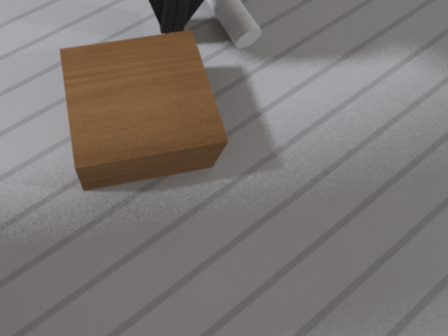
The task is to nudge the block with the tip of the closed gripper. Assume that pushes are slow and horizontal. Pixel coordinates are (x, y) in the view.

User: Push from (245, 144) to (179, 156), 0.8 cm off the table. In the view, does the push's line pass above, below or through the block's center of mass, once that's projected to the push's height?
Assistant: Below it

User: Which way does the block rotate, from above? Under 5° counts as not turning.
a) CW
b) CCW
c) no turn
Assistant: a
